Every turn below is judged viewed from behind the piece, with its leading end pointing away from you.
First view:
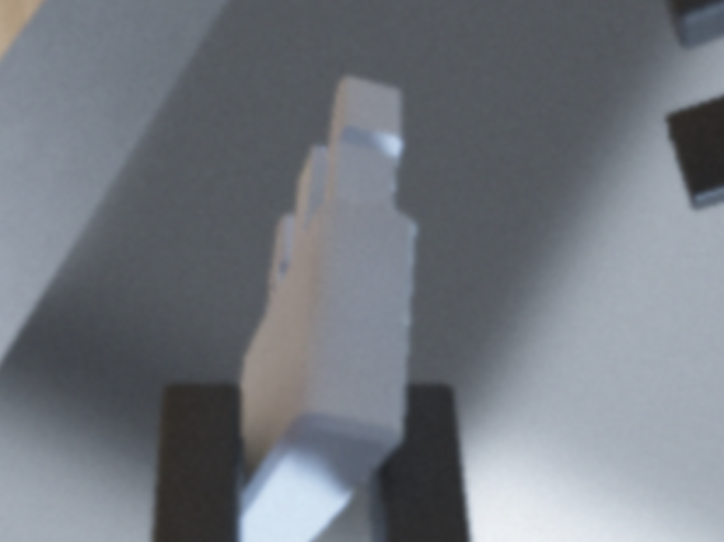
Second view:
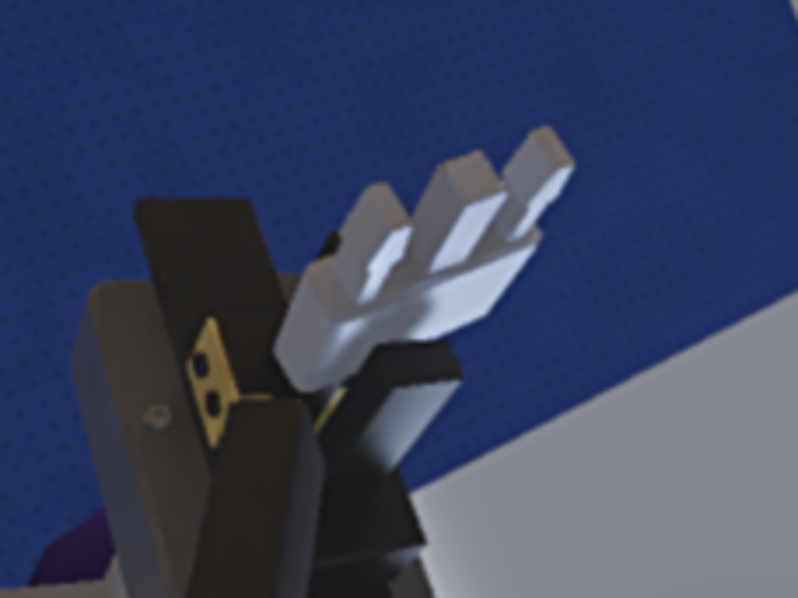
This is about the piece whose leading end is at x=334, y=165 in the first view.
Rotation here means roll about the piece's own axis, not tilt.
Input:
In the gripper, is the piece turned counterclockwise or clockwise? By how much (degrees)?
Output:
13.5 degrees clockwise
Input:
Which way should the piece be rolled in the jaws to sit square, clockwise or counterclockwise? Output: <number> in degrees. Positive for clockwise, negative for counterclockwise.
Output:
-13.5
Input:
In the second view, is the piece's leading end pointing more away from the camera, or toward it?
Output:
toward
